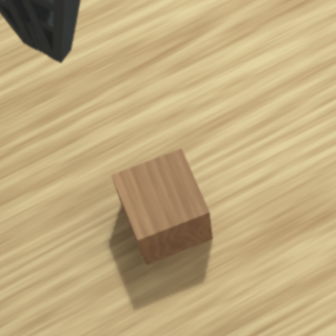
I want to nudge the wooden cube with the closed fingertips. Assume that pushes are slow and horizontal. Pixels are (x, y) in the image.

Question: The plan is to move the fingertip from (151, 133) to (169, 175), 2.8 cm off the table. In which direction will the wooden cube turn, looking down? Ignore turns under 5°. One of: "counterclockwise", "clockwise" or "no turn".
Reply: clockwise
